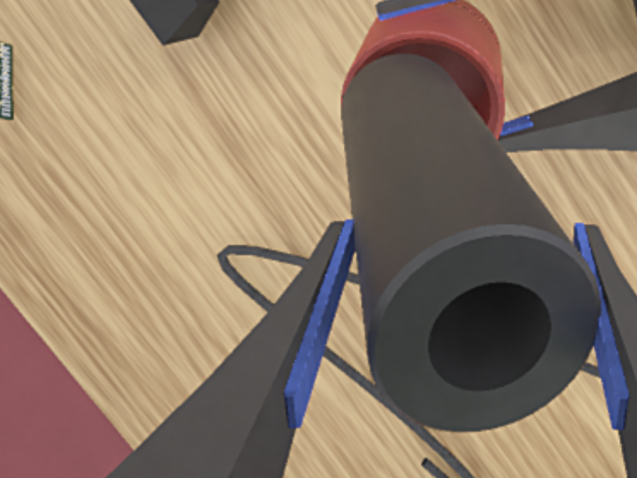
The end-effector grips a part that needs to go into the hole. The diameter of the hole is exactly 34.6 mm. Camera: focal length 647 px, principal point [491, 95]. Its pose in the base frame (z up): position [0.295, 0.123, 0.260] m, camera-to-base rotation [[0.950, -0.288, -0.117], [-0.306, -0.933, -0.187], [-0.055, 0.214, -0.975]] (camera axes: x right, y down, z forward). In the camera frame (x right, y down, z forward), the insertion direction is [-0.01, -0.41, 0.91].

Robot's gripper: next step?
Swing the part's tail end 11.6° left and 10.2° away from the camera, pivoting on its leading end. Shift the part 4.9 mm right. Then push it straight in.
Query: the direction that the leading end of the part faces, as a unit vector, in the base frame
[-0.26, 0.17, -0.95]
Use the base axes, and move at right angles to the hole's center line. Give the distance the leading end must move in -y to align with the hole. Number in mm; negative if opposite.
2.7
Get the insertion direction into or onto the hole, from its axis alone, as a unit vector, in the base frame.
[0.00, 0.22, -0.98]
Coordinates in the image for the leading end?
[402, 112]
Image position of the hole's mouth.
[423, 109]
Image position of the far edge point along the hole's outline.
[409, 167]
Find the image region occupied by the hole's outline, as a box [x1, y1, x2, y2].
[355, 46, 490, 168]
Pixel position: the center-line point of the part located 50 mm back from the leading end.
[437, 201]
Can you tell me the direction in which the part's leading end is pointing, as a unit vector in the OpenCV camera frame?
[-0.25, -0.29, 0.92]
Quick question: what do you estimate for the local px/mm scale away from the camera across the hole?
3.5
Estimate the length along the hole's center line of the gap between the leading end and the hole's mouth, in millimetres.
4.1 mm
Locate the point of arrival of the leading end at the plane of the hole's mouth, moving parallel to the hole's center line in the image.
[404, 105]
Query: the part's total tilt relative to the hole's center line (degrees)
15.4°
